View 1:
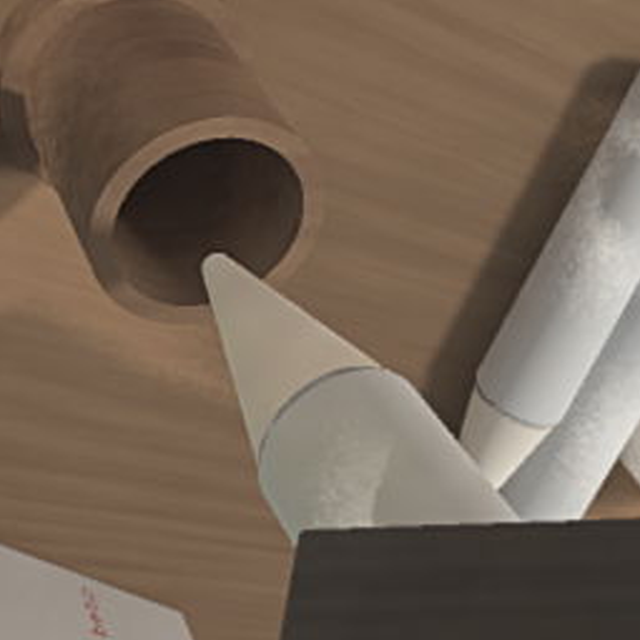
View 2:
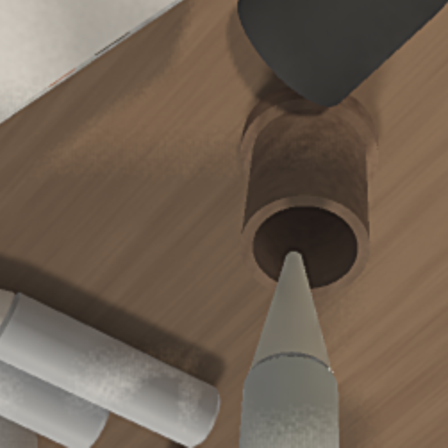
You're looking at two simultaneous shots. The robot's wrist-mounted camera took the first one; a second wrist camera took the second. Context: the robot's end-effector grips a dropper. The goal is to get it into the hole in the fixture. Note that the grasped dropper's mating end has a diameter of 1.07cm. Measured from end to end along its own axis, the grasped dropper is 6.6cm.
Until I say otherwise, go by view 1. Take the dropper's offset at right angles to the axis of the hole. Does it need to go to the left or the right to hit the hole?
right

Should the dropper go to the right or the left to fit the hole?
It should go to the right.

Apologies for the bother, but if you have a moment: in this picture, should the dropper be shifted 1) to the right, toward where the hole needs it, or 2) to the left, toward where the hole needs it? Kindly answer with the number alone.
1

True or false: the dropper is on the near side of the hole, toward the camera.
False

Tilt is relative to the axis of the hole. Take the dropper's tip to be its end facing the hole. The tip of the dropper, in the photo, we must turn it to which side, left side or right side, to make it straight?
right

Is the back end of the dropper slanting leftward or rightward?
It slants rightward.

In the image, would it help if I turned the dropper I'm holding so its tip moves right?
Yes
